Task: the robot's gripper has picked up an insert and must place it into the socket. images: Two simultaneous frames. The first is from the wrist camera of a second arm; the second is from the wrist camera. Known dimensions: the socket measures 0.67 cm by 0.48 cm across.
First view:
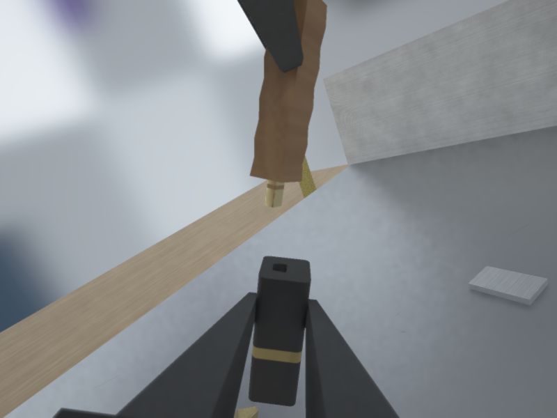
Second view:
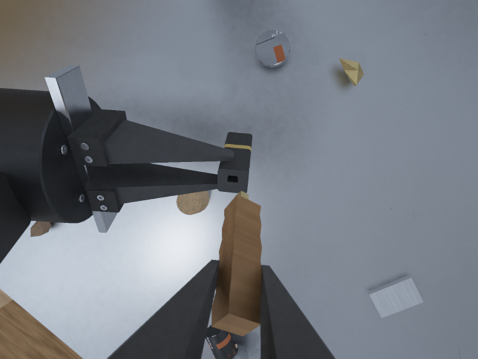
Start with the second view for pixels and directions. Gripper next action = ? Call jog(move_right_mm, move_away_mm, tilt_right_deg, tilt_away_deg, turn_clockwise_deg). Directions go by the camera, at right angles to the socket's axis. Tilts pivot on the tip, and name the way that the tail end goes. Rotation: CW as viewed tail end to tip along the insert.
jog(-6.9, 5.2, -2, -2, -29)
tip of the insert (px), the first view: (272, 205)
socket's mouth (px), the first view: (279, 267)
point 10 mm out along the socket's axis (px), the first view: (282, 239)
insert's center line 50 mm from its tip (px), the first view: (294, 50)
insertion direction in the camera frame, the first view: [-0.09, 0.97, 0.24]
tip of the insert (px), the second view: (243, 194)
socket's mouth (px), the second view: (232, 179)
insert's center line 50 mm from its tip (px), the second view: (238, 284)
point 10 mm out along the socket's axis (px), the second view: (230, 189)
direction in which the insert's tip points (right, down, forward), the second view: [0.05, -0.63, 0.78]
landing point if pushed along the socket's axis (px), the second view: (245, 173)
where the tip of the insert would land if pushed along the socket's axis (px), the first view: (267, 257)
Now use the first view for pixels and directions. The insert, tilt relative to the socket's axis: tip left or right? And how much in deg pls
left, 3 degrees
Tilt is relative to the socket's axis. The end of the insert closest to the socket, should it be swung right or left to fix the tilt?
It should be swung right.
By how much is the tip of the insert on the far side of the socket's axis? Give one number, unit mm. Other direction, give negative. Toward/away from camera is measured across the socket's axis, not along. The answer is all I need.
7.4
